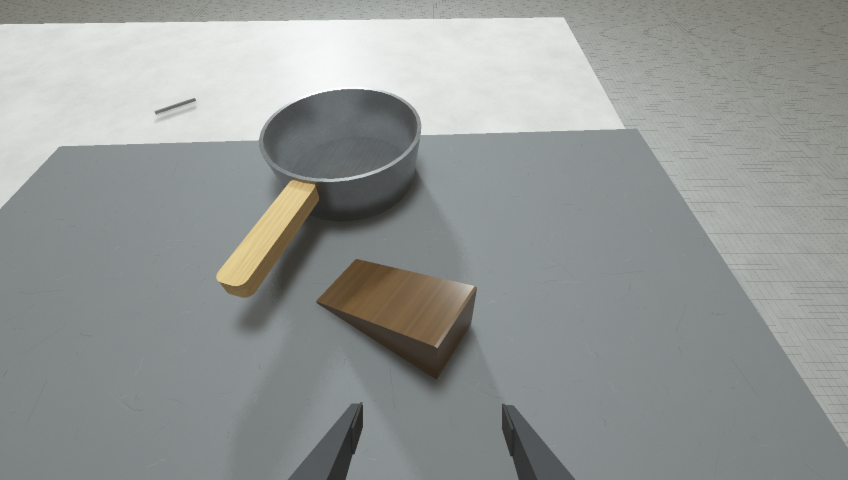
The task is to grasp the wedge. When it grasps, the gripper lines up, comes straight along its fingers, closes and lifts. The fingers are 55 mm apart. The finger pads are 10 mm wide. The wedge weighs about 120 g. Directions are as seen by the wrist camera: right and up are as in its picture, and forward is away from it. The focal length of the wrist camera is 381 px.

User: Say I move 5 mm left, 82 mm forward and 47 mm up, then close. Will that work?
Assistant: No.
